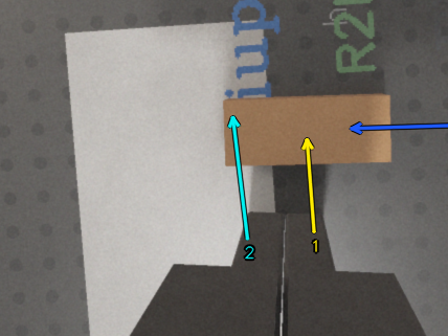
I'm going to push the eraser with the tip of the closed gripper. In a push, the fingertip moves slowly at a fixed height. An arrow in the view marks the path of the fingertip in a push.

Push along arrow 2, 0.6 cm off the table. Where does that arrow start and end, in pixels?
From (247, 238) to (232, 117)

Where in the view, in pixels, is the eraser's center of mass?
(306, 128)

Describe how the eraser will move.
It slides, and turns clockwise by about 35° (seen from above).
